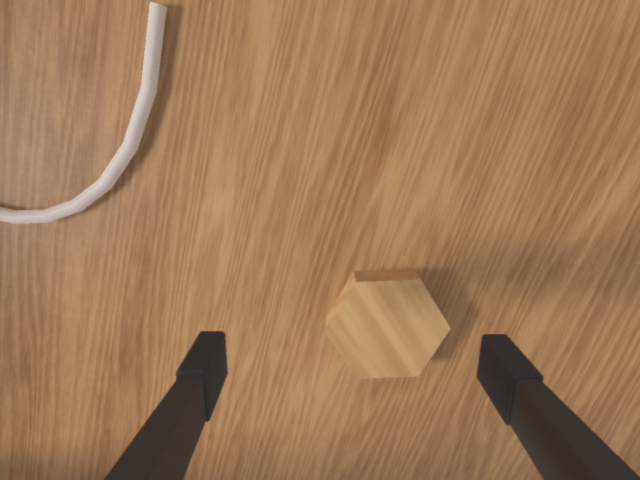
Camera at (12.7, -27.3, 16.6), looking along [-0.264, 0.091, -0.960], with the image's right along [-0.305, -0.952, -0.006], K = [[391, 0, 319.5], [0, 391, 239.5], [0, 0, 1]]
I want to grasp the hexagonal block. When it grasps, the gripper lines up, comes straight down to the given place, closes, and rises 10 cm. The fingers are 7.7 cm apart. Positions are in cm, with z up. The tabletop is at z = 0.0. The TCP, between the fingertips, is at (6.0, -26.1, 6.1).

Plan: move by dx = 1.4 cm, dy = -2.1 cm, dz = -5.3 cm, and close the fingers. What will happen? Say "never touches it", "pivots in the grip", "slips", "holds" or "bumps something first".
never touches it
